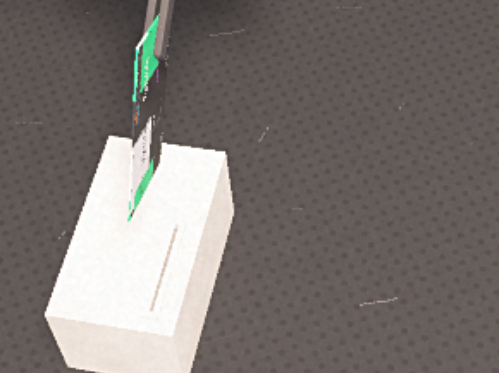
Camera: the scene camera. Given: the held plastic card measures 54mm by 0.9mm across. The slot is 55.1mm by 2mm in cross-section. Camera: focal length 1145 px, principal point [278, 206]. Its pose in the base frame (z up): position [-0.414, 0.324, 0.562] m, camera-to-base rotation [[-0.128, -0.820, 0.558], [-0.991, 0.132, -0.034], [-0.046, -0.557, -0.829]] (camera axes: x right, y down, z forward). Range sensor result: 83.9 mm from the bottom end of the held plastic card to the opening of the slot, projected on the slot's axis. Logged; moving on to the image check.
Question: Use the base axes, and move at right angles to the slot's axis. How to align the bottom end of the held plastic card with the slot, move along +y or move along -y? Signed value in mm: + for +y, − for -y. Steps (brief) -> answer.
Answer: Move right ≈ 0.2 mm, along [0.14, -0.99, 0.00]
Move to the far side ≈ 9.8 mm, along [0.99, 0.14, 0.00]
y: 0.2 × -0.99 + 9.8 × 0.14 = 1.2 mm
So: 1.2
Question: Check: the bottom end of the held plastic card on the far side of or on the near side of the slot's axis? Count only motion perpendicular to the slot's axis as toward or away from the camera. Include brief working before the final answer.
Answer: Bottom at [144, 191], slot at [164, 266]
Gap along the axis ≈ 83.9 mm
Pushed straight in, it lands at [167, 281]
Its miss has a component of 15.9 px to the near side
Scale that way ≈ 1.62 px/mm
Offset = 15.9 / 1.62 = 9.8 mm
So: near side
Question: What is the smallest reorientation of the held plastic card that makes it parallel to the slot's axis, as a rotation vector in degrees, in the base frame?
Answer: [-12, -21, 0]
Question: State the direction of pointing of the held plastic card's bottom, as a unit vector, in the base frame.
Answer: [-0.35, 0.20, -0.91]
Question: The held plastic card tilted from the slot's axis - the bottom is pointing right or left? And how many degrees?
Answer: left, 14 degrees
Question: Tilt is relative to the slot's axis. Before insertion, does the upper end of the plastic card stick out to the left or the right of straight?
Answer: right
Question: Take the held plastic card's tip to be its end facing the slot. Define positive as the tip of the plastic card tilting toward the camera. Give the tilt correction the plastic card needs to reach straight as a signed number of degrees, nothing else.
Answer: -20
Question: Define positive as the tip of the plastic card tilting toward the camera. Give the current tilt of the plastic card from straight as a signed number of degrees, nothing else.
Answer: 20
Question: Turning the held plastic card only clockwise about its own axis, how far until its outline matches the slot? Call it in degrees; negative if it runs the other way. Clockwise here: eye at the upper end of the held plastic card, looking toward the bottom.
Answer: 1
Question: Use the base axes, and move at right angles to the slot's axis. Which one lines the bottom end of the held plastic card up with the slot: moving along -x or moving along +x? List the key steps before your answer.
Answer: Move right ≈ 0.2 mm, along [0.14, -0.99, 0.00]
Move to the far side ≈ 9.8 mm, along [0.99, 0.14, 0.00]
x: 0.2 × 0.14 + 9.8 × 0.99 = 9.7 mm
So: +x
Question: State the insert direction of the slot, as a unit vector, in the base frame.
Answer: [0.00, 0.00, -1.00]
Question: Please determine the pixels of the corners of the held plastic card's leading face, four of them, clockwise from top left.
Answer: [158, 163], [160, 163], [130, 221], [128, 220]
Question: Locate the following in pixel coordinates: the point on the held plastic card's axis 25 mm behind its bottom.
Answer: [147, 144]
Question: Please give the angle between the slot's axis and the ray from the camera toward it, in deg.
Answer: 32 degrees
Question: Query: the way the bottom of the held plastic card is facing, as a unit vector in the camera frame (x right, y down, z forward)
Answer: [-0.11, 0.83, 0.55]
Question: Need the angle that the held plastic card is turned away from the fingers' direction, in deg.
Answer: 38 degrees
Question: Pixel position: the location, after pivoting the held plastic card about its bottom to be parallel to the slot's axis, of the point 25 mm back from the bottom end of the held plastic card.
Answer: [136, 159]
